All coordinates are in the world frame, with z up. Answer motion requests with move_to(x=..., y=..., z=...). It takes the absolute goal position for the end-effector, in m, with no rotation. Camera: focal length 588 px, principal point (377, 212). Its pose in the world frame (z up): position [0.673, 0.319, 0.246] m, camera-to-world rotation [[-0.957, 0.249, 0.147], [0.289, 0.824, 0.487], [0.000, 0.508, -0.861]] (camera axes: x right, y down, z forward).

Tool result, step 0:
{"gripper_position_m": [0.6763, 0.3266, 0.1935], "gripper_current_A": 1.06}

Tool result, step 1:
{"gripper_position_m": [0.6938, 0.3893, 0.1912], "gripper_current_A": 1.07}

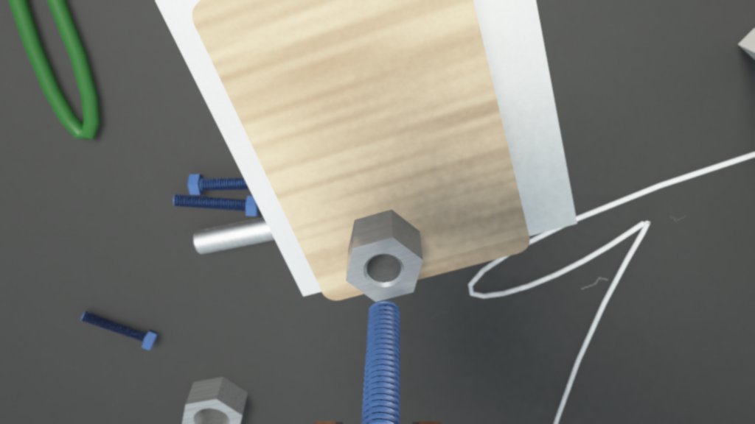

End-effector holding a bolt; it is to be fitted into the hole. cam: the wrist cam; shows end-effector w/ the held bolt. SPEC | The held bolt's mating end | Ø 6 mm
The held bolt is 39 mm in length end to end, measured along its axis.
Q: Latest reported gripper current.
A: 1.07 A
